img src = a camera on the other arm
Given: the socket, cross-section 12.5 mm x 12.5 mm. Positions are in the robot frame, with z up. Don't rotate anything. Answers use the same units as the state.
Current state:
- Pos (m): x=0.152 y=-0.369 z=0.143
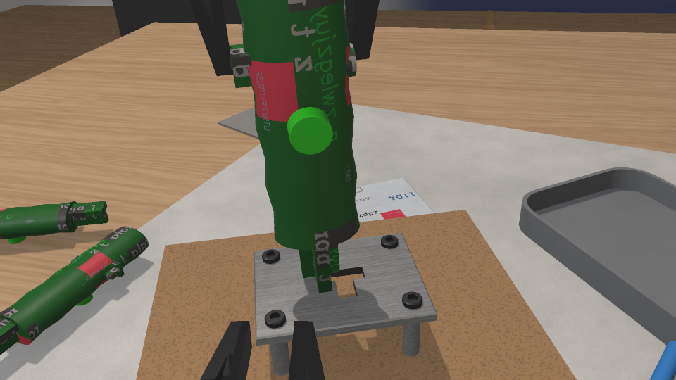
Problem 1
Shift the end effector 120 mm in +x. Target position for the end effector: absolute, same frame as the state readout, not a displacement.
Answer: x=0.272 y=-0.369 z=0.143

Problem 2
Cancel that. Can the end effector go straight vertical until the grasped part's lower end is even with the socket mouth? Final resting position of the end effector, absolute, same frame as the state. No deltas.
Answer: x=0.152 y=-0.369 z=0.141
